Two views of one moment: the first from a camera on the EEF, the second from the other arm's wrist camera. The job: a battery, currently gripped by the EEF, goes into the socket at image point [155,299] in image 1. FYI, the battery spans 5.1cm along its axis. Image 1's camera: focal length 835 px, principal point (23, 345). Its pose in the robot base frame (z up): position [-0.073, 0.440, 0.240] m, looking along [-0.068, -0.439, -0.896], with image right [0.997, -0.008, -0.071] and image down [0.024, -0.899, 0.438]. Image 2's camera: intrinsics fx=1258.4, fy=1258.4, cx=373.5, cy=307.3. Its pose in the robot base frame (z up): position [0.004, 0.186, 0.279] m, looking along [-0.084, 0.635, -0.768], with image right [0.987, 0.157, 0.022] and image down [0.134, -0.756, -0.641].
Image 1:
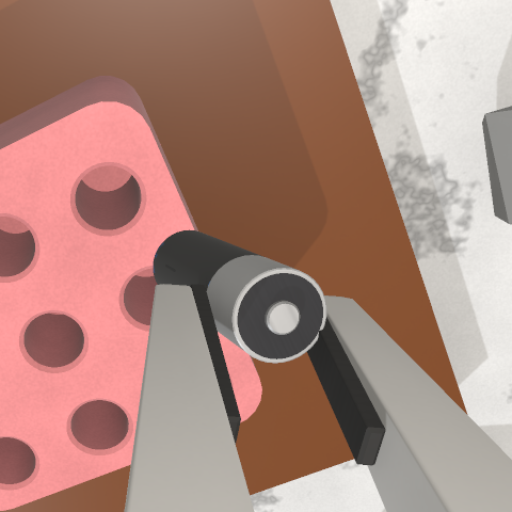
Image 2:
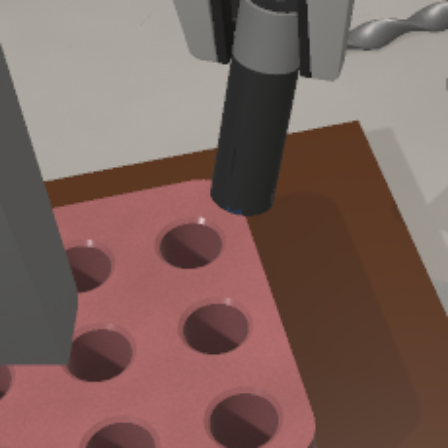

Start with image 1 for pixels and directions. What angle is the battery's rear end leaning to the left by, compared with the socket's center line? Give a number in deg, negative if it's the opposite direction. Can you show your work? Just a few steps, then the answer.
Tip at (186, 265)
50 mm back along its center line: (280, 316)
If it were straight, that would be at (221, 381)
The difference has a component of 71.7 px to the right
At about 6.95 px/mm, that's 71.7 / 6.95 = 10.3 mm
Its rear end leans asin(10.3 / 50) = 12° that way, so its tip points to the left
=> -12

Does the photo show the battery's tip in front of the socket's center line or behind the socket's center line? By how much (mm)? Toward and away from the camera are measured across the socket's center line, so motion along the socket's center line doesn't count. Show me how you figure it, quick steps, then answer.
Image 1: tip at (186, 265), socket at (155, 299)
Image 2: tip at (241, 197), socket at (215, 325)
Let g be the gap along the axis, d the offset away from image 1's camera, and s the offset to the right in image 1
s ≈ 8.3 mm
In image 1 it looks -5.7 mm out along the axis: 0.39 g + 0.92 d - 0.05 s = -5.7
In image 2 it looks 27.8 mm out along the axis: 0.63 g - 0.77 d - 0.04 s = 27.8
Solving: g = 24.8 mm, d = -16.3 mm
=> In front, 16.3 mm

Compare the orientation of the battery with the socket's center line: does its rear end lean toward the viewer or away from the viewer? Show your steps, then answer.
Tip at (186, 265)
50 mm back along its center line: (280, 316)
If it were straight, that would be at (221, 381)
The difference has a component of 45.6 px toward the viewer
At about 5.97 px/mm, that's 45.6 / 5.97 = 7.6 mm
Its rear end leans asin(7.6 / 50) = 9° that way, so its tip points away from the viewer
=> Toward
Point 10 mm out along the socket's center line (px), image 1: (158, 316)
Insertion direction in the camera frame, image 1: [0.07, -0.44, 0.90]
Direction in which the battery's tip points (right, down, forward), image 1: [-0.09, -0.24, 0.97]
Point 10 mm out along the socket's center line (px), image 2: (212, 297)
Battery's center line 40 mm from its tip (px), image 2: (269, 40)
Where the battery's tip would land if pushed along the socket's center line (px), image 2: (247, 270)
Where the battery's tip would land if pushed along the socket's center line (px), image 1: (175, 227)

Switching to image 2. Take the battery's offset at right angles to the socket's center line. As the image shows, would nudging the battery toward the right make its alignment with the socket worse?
Yes

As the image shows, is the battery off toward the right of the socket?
Yes
